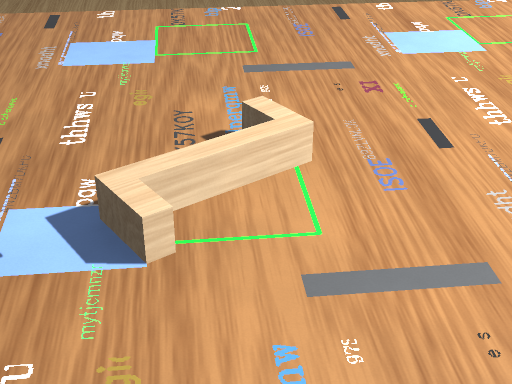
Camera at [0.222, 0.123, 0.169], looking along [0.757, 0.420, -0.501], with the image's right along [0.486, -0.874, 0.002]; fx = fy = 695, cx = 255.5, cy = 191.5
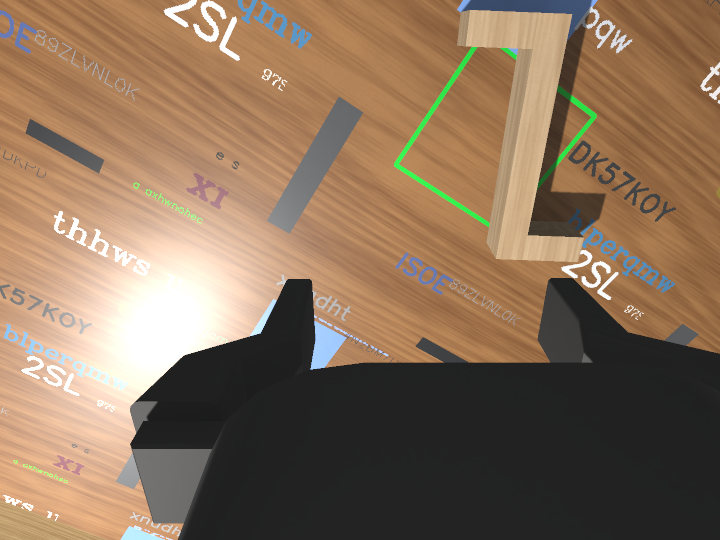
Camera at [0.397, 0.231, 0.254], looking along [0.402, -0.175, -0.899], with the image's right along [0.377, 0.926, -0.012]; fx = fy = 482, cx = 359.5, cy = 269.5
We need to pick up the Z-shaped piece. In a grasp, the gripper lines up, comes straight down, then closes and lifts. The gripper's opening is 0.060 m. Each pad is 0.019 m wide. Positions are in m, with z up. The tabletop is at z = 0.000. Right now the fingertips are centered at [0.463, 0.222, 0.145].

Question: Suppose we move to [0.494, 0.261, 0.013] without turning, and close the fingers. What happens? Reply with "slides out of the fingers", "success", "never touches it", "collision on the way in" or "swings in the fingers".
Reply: success

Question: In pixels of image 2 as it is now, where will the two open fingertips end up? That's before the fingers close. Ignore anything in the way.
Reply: [430, 204] and [546, 203]

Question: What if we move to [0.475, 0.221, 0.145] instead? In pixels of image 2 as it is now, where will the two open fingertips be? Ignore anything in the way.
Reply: [327, 347] and [547, 347]

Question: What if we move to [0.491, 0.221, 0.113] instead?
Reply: [354, 329] and [528, 329]

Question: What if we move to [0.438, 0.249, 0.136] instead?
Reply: [374, 176] and [617, 175]

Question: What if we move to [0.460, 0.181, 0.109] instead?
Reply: [211, 287] and [387, 286]

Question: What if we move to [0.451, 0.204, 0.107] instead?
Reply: [260, 241] and [442, 240]

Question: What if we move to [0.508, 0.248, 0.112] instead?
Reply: [442, 341] and [613, 341]

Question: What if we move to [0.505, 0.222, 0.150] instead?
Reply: [371, 435] and [580, 435]

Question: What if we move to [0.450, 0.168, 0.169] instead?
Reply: [63, 394] and [327, 394]
